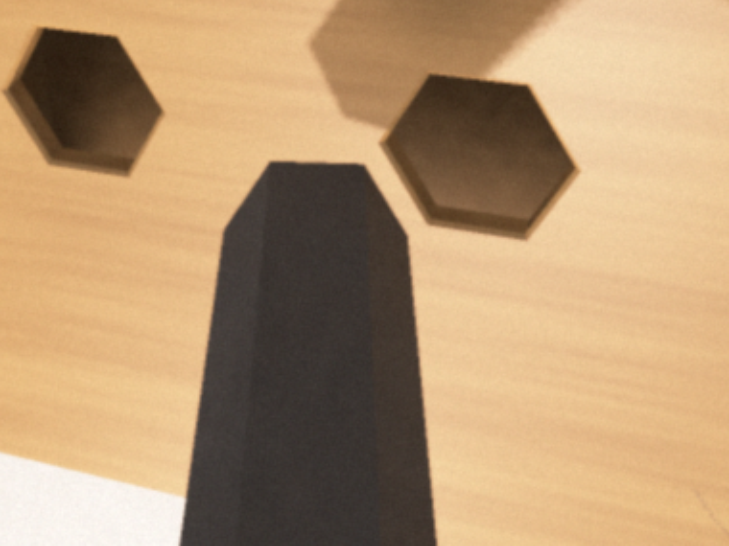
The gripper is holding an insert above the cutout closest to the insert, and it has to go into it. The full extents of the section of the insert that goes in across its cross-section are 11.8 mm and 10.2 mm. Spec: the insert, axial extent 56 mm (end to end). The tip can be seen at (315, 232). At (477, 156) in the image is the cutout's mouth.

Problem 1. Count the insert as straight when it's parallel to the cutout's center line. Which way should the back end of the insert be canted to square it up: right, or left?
It should be canted left.
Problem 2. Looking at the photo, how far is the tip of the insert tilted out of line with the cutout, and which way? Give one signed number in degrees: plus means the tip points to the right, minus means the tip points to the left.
-16°
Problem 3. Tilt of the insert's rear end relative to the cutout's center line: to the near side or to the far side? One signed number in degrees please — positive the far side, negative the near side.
-7
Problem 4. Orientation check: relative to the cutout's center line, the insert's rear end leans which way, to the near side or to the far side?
near side
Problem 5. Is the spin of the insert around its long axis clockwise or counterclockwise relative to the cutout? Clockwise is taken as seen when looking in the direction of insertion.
clockwise
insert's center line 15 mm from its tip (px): (311, 396)
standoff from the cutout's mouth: 13 mm
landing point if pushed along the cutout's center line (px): (367, 135)
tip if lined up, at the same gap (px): (438, 259)
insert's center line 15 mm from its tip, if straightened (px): (230, 389)
